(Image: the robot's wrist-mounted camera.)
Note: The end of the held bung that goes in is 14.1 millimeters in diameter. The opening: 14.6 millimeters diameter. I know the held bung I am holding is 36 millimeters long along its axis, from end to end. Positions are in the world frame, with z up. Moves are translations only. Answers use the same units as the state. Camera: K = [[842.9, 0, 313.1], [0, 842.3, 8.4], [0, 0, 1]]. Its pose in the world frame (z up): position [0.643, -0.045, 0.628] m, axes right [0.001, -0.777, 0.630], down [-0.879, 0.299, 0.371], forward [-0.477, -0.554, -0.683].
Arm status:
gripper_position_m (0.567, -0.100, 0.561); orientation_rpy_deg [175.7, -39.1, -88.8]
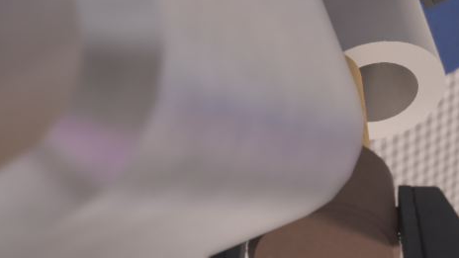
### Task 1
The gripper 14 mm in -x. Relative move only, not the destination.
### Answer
(-0.014, 0.000, 0.000)
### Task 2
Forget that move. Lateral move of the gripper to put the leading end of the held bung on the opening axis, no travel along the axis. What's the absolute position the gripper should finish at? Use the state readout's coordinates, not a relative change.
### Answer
(0.562, -0.109, 0.565)
